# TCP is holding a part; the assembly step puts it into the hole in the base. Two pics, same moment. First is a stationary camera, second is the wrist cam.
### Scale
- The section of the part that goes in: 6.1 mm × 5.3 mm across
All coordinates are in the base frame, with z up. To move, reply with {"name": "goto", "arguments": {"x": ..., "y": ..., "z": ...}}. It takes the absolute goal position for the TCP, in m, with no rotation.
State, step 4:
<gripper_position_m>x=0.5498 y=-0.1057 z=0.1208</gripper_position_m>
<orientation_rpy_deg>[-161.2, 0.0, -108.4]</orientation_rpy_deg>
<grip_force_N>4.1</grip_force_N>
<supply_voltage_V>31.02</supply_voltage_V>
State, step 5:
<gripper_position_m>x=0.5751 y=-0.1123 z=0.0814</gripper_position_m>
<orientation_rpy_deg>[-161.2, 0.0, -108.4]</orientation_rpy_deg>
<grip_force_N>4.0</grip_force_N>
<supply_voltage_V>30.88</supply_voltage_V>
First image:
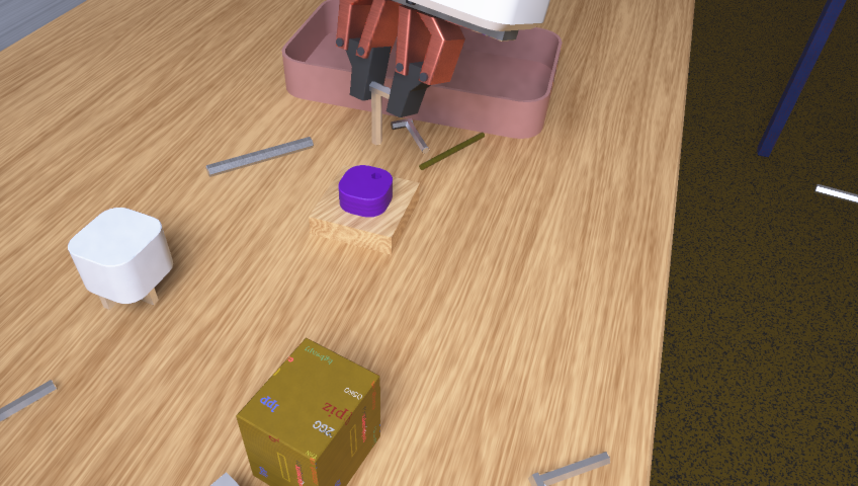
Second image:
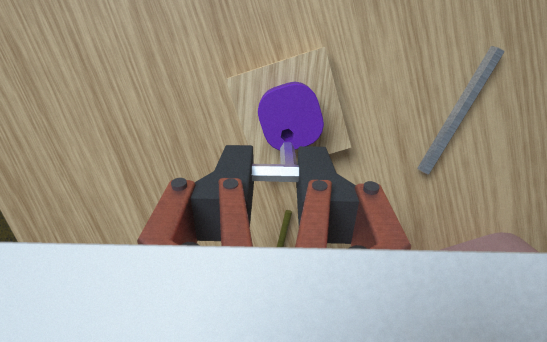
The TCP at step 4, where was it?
x=0.5498 y=-0.1057 z=0.1208
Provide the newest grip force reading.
4.0 N
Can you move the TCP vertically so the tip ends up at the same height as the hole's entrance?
{"name": "goto", "arguments": {"x": 0.5751, "y": -0.1123, "z": 0.0566}}
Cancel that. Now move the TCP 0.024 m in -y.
{"name": "goto", "arguments": {"x": 0.5751, "y": -0.1363, "z": 0.0814}}
